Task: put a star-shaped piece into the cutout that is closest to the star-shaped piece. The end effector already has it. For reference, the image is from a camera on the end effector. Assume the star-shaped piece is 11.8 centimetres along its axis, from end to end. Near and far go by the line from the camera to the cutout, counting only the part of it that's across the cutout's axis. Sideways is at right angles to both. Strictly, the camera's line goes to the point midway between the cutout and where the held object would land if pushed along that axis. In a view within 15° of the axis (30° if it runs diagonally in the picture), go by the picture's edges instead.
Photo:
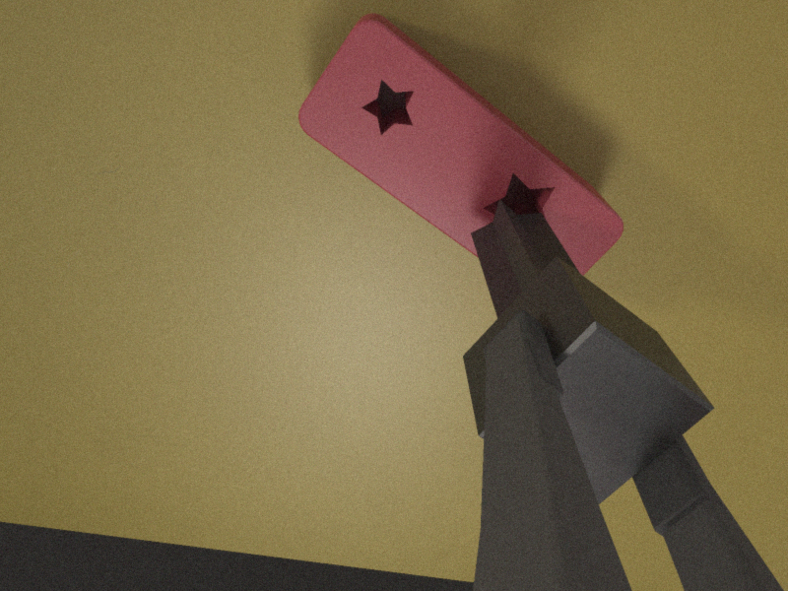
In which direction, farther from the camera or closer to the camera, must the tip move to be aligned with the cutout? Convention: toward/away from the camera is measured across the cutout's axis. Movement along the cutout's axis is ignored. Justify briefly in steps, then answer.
Tip at [508, 233], cutout at [521, 208]
Gap along the axis ≈ 8.1 mm
Pushed straight in, it lands at [505, 226]
Its miss has a component of 8.8 px farther from the camera
Scale that way ≈ 2.3 px/mm
Offset = 8.8 / 2.3 = 3.8 mm
=> Closer

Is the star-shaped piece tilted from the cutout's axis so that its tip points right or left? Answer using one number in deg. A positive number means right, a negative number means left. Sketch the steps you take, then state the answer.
Tip at [508, 233]
50 mm back along its center line: [534, 290]
If it were straight, that would be at [533, 291]
The difference has a component of 1.6 px right
At about 3.16 px/mm, that's 1.6 / 3.16 = 0.5 mm
Its rear end leans asin(0.5 / 50) = 1° that way, so its tip points left
=> -1

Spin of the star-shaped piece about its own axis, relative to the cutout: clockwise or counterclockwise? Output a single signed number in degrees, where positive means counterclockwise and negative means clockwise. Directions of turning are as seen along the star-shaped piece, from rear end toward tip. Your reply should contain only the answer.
0
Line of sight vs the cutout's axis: 22°
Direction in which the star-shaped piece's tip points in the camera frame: [-0.01, -0.45, 0.89]
